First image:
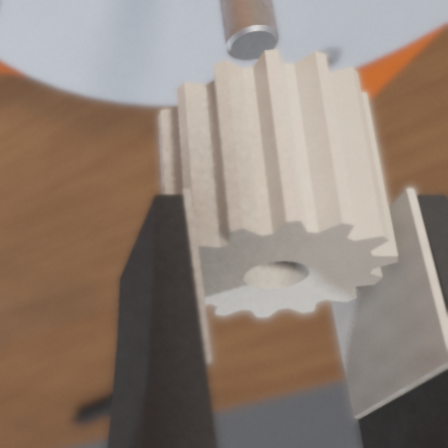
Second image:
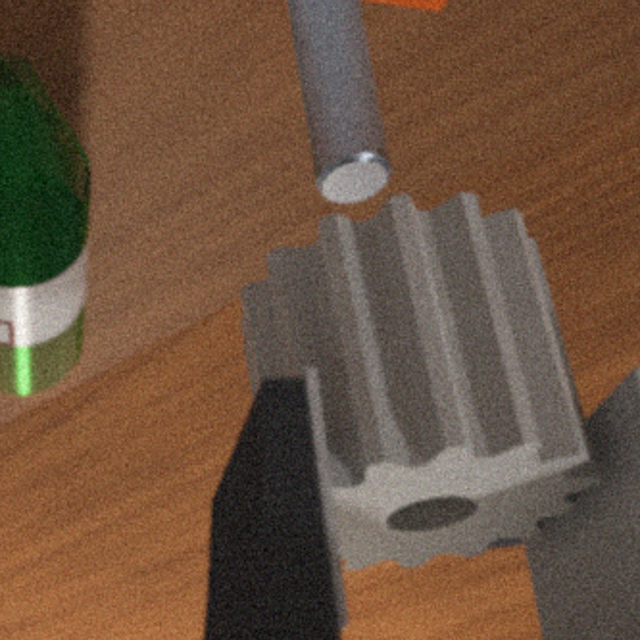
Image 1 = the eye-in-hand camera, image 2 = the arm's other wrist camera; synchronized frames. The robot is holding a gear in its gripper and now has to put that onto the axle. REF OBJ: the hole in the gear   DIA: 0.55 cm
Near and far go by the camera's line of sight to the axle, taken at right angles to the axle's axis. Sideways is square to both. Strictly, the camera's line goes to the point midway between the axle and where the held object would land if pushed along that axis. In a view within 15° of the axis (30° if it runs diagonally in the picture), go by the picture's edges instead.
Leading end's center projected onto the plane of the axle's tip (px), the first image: x=246, y=47
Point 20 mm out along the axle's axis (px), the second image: x=397, y=431
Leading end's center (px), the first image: x=257, y=118
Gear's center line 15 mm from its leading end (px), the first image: x=273, y=254
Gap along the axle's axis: 9 mm
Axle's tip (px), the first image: x=252, y=46
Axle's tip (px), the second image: x=354, y=182
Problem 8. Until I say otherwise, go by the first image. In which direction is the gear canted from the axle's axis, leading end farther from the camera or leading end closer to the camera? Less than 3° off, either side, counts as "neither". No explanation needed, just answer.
neither
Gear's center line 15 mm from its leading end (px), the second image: x=424, y=484
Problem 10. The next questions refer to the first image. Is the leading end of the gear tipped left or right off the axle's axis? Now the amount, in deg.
Right, 1.7°
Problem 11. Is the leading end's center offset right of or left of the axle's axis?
Left
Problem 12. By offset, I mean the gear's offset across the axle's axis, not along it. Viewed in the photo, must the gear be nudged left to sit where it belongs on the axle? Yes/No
No
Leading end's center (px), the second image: x=381, y=284
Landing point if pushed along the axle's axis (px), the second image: x=363, y=181
